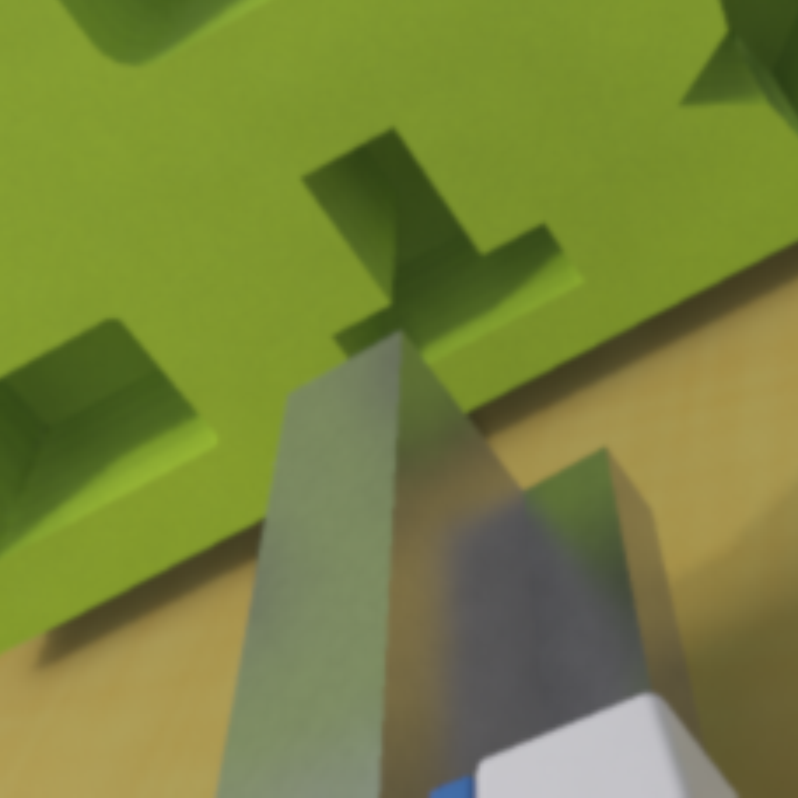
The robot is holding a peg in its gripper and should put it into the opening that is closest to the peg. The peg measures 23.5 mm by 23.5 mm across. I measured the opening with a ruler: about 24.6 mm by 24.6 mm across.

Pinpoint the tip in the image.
[434, 476]
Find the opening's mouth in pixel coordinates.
[414, 248]
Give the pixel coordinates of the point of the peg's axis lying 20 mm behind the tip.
[433, 720]
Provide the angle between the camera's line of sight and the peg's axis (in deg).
40 degrees
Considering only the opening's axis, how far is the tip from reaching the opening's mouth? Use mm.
33 mm
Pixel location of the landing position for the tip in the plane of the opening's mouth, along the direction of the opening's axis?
[438, 236]
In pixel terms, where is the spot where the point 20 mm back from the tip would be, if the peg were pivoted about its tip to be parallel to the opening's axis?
[430, 724]
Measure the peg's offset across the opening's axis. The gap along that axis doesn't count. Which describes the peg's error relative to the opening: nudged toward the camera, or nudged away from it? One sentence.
It's nudged toward the camera.
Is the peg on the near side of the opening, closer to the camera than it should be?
Yes
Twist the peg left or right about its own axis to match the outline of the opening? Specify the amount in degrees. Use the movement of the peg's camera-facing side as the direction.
right, 1 degree
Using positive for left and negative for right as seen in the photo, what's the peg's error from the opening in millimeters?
-2 mm
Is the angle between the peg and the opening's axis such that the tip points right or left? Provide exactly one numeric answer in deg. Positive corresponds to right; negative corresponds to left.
0
